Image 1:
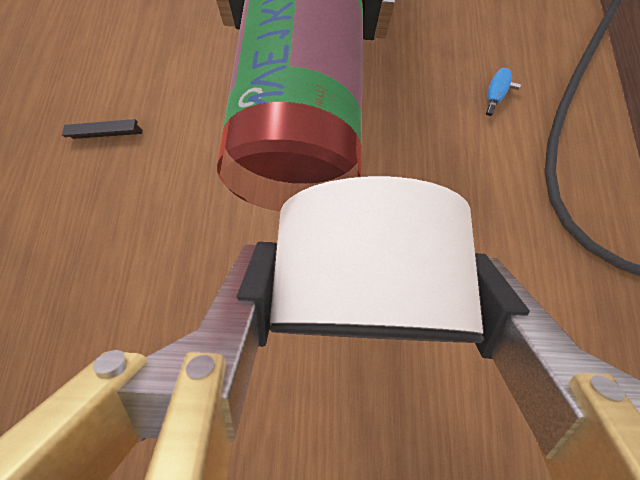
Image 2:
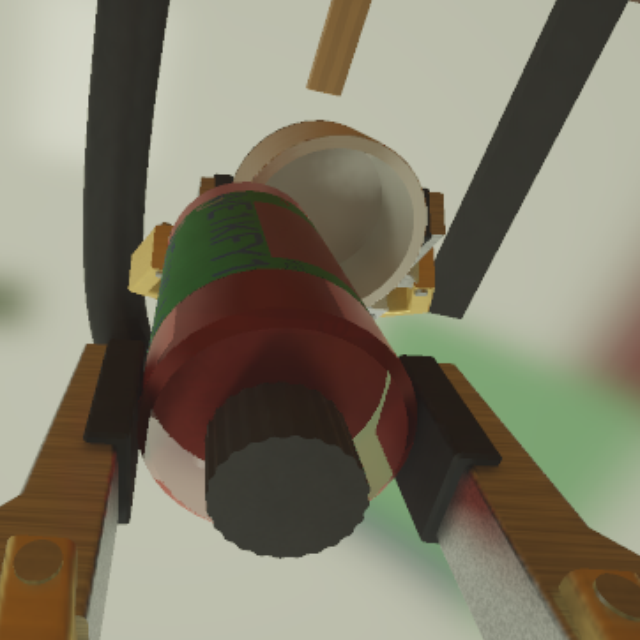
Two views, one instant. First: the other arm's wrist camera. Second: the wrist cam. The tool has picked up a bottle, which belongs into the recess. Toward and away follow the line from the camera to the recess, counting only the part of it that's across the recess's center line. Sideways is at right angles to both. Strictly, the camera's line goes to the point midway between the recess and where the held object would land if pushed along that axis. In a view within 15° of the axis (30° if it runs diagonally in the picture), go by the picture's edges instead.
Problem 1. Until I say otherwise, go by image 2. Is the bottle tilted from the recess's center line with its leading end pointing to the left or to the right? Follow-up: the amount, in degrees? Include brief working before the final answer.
Leading end at (240, 254)
50 mm back along its center line: (255, 336)
If it were straight, that would be at (255, 336)
The difference has a component of 0.0 px to the left
At about 5.04 px/mm, that's 0.0 / 5.04 = 0.0 mm
Its back end leans asin(0.0 / 50) = 0° that way
Final answer: 0°
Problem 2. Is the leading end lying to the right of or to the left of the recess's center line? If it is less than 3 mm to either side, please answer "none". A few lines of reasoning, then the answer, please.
Leading end at (240, 254), recess at (328, 234)
Gap along the axis ≈ 6.4 mm
Pushed straight in, it lands at (239, 247)
Its miss has a component of 87.0 px to the left
Scale that way ≈ 3.59 px/mm
Offset = 87.0 / 3.59 = 24.2 mm
Final answer: left
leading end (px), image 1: (289, 188)
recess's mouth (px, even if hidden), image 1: (370, 220)
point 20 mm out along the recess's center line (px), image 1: (370, 162)
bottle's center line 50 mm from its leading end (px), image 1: (301, 55)
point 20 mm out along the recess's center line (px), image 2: (344, 257)
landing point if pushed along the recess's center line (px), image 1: (287, 208)
